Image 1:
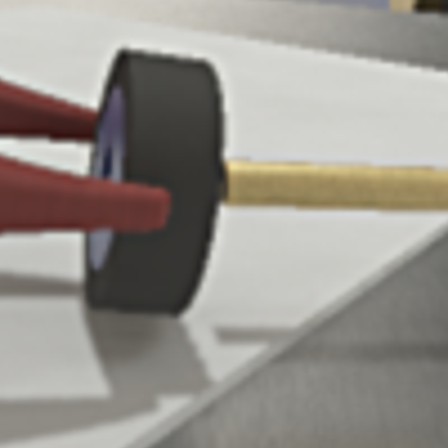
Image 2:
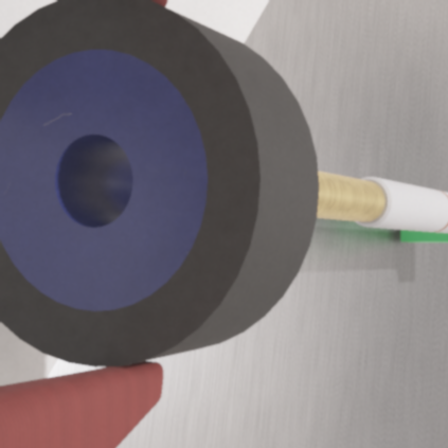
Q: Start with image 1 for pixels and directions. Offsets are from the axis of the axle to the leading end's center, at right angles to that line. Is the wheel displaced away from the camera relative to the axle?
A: No
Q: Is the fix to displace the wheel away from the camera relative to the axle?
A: Yes
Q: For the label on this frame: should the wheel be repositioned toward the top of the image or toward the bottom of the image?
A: Top
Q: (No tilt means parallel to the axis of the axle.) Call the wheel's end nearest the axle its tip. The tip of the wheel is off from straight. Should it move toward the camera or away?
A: toward
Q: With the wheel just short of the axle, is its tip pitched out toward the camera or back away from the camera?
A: Back away from the camera
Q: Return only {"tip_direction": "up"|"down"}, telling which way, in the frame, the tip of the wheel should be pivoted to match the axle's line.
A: {"tip_direction": "up"}
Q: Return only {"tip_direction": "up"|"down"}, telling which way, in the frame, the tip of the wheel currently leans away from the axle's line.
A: {"tip_direction": "down"}
